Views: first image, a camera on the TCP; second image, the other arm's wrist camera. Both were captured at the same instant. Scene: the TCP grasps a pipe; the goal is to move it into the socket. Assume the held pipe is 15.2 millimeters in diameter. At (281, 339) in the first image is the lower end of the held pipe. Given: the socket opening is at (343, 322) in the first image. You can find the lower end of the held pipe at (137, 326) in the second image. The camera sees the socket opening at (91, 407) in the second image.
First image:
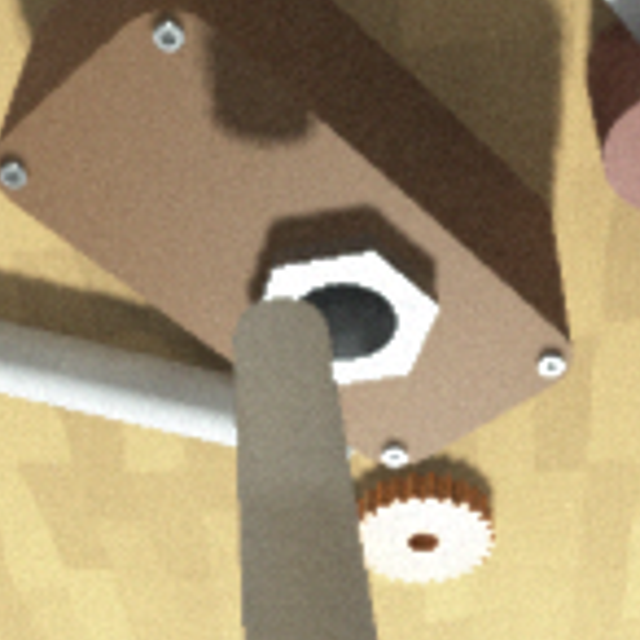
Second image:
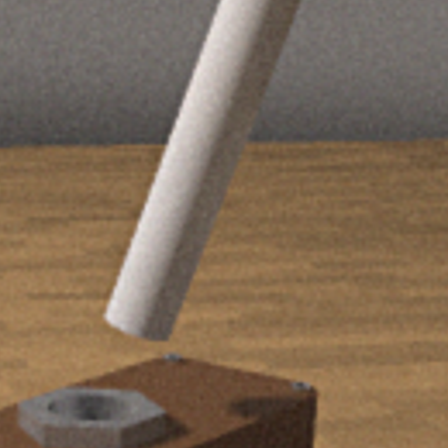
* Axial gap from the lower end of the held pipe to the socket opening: 15 mm
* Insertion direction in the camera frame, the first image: [0.00, -0.74, 0.67]
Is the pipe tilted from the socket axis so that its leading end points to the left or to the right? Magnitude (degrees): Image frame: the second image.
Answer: Left, 18.2 deg
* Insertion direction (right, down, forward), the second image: [-0.01, 0.92, 0.39]
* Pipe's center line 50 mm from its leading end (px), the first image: (298, 523)
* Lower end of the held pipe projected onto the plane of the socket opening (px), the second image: (135, 393)
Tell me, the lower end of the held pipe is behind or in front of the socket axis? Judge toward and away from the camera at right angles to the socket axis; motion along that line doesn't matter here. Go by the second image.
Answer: Behind
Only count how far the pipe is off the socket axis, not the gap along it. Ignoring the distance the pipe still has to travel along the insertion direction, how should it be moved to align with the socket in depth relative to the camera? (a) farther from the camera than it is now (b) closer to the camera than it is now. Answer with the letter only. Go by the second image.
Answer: b
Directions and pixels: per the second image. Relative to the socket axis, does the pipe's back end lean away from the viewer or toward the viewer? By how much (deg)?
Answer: Toward, 2.7 deg
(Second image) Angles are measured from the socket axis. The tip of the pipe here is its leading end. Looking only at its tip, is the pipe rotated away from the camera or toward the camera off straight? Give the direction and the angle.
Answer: Away from the camera, 2.7°
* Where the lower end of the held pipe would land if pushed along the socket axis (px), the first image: (285, 273)
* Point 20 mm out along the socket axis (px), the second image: (94, 317)
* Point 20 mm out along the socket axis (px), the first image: (341, 410)
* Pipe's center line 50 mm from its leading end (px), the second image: (220, 107)
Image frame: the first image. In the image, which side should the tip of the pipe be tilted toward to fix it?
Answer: Right
